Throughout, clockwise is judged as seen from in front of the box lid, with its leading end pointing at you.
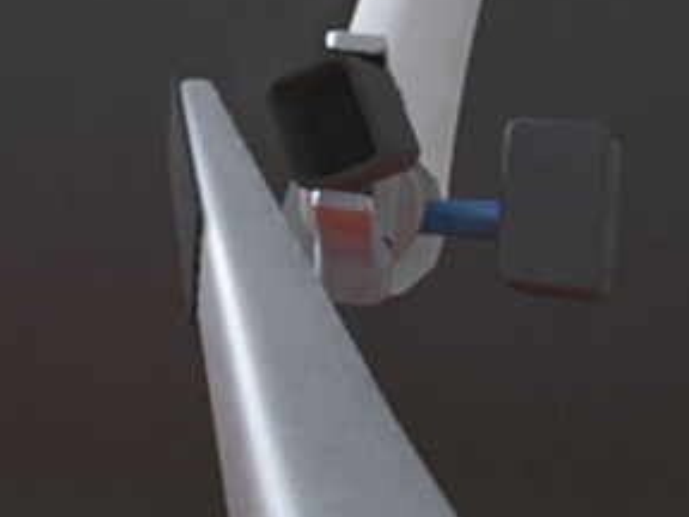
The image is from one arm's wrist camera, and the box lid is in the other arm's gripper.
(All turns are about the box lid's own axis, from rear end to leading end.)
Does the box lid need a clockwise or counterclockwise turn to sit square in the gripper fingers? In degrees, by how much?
24° clockwise

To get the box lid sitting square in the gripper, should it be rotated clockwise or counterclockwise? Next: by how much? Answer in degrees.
24° clockwise
